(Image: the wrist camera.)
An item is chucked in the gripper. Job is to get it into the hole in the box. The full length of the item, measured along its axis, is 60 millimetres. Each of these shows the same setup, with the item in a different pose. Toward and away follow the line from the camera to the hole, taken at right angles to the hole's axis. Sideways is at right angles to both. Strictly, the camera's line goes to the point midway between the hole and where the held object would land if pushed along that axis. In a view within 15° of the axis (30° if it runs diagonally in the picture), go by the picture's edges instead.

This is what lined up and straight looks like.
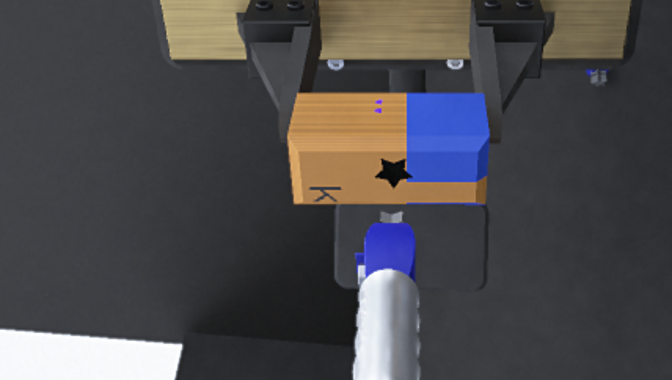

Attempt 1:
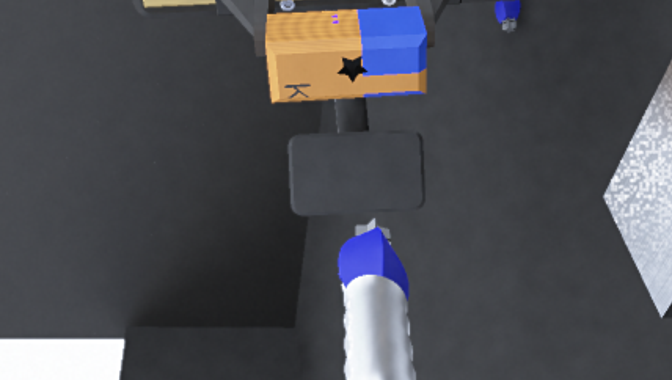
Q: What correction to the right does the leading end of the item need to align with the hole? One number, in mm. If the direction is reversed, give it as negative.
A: 0

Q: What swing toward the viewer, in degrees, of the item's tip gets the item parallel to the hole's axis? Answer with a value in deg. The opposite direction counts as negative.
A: 2.9

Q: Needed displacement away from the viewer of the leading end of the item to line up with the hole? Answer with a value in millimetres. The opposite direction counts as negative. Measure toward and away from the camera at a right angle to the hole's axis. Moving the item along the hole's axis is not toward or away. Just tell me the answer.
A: 0

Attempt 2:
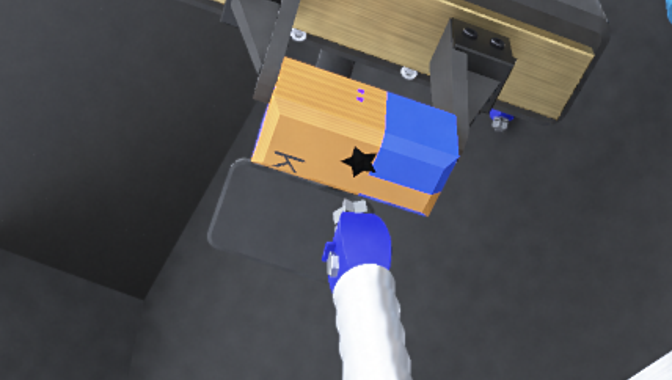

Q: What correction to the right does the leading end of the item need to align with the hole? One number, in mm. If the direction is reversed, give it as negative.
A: 1

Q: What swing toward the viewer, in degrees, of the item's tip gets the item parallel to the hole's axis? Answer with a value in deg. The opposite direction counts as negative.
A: -3.7

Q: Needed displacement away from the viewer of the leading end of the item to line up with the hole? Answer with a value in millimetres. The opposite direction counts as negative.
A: 4

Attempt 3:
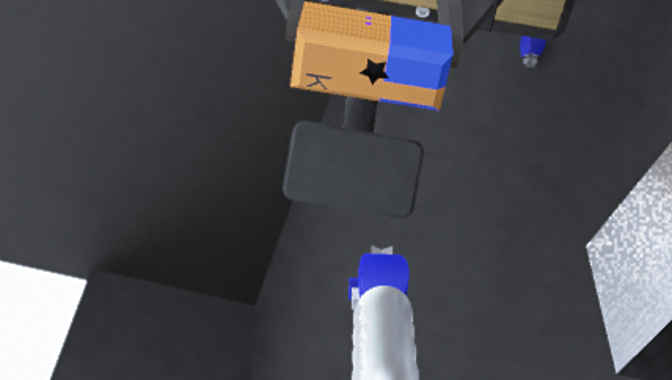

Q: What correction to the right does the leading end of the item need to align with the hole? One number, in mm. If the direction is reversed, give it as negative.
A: -4

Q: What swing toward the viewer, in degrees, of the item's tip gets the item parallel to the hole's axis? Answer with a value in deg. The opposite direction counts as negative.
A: 11.2

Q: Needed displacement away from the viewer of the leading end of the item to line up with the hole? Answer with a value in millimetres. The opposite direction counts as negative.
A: -2

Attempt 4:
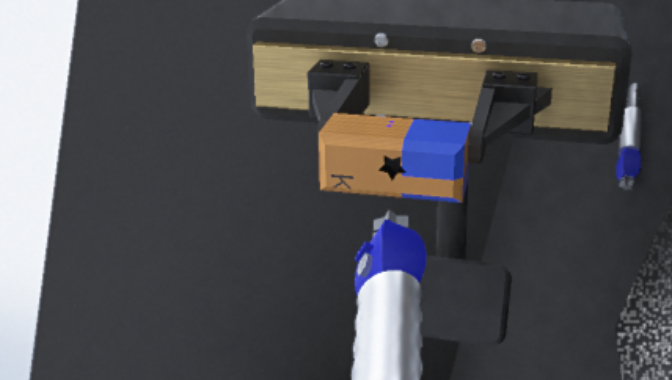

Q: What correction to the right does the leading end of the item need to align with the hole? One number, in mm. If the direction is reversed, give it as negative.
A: -5

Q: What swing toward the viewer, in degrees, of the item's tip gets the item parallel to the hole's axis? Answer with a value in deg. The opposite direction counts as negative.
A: -7.6

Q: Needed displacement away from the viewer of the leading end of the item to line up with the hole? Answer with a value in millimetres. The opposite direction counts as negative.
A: 22

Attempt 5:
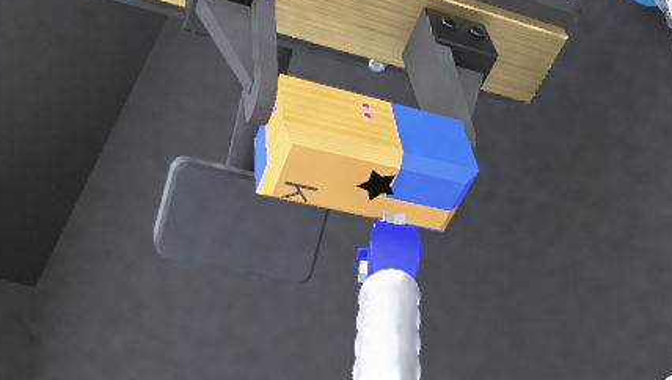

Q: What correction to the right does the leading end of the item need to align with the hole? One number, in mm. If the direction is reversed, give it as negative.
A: -1

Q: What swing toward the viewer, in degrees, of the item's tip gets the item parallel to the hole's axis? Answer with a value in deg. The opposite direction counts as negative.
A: 5.4

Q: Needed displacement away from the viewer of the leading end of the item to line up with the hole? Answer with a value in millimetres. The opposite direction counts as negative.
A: -2

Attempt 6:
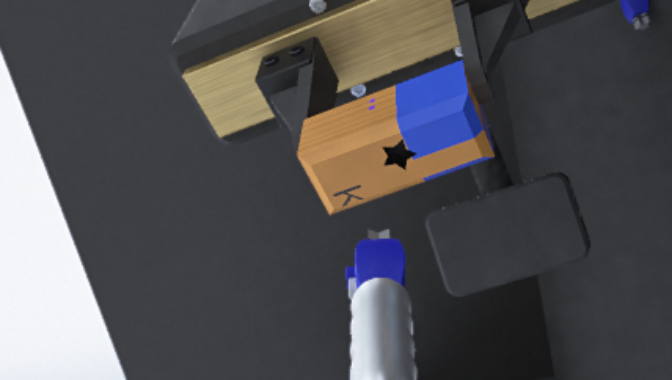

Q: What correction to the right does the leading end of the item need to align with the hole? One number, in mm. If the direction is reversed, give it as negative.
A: 4

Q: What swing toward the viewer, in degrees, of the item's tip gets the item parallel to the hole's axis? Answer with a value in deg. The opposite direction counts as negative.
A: 2.0

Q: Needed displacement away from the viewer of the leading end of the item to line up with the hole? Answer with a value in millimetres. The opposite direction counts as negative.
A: -2

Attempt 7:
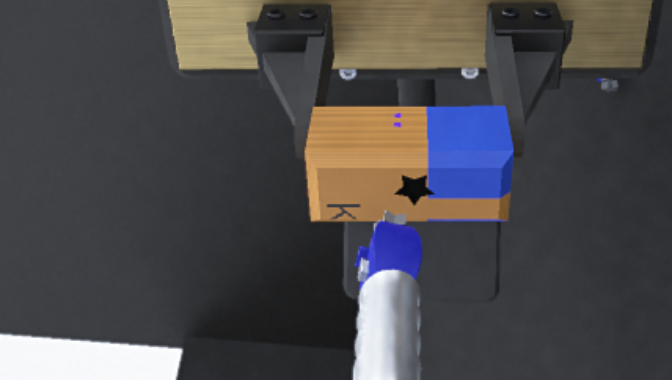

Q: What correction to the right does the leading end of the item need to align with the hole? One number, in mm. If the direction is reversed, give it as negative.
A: 4

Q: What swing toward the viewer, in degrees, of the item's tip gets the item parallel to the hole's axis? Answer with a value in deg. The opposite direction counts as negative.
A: 0.0

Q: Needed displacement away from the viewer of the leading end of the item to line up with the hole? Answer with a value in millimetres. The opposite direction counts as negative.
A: 0
